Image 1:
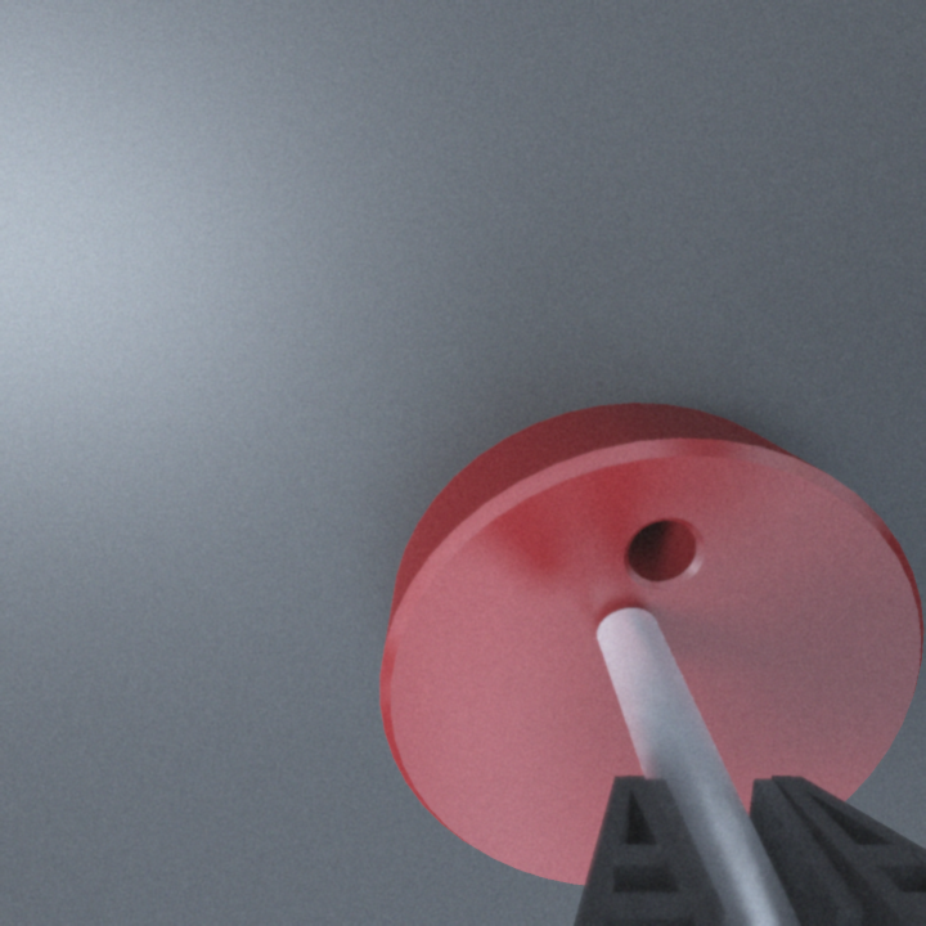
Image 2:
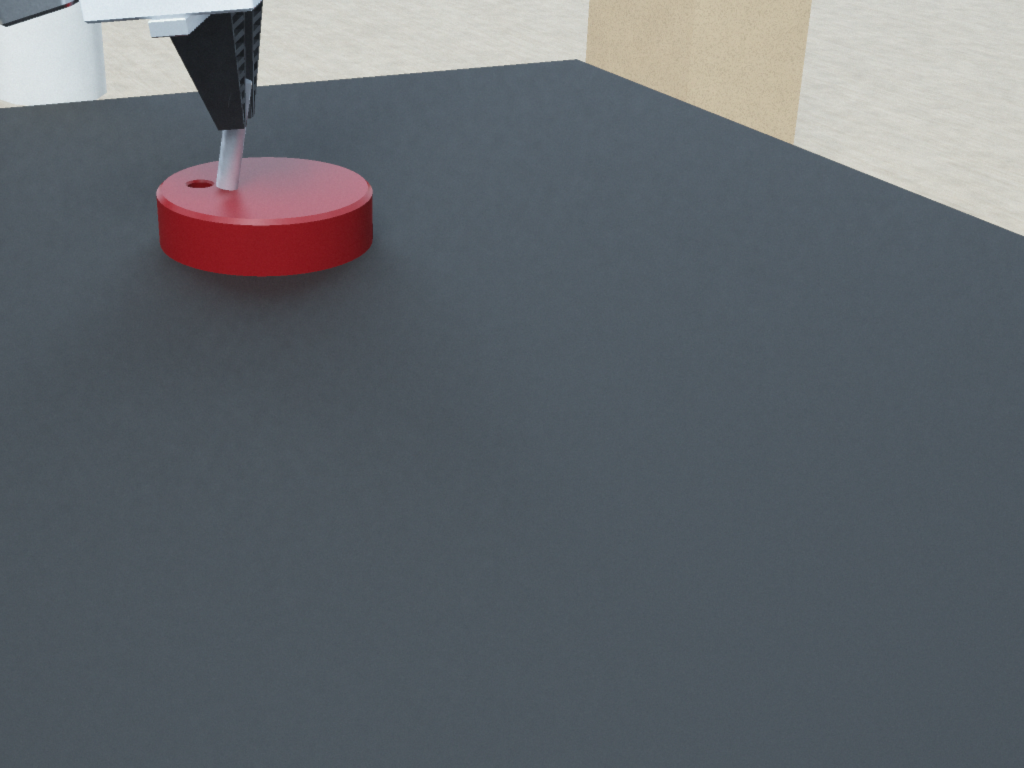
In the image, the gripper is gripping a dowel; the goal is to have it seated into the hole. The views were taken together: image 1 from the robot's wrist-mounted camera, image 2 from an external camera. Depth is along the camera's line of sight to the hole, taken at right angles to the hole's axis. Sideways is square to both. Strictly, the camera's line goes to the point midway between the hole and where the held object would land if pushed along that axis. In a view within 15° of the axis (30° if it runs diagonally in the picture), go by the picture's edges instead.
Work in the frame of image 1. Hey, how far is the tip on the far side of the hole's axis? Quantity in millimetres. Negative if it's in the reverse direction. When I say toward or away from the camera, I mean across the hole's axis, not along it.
8.1
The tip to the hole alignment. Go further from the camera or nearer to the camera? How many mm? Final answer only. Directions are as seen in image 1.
Nearer, 8.1 mm
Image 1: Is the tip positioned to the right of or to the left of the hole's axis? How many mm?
Left, 10.3 mm
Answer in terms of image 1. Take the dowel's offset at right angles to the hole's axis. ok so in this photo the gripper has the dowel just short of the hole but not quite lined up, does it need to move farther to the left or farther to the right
farther to the right
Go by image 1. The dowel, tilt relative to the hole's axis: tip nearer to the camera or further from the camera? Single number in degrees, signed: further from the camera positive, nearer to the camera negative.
-8.8
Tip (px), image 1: (626, 630)
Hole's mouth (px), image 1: (664, 554)
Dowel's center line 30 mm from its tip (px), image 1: (713, 843)
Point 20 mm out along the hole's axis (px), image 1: (727, 641)
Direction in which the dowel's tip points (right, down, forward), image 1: [-0.05, -0.48, 0.87]
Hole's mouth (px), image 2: (199, 183)
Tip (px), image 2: (226, 186)
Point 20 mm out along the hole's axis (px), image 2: (197, 136)
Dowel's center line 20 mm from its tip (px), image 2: (233, 139)
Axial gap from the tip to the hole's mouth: 0.9 mm
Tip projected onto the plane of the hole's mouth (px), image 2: (227, 188)
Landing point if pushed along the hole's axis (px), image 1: (625, 627)
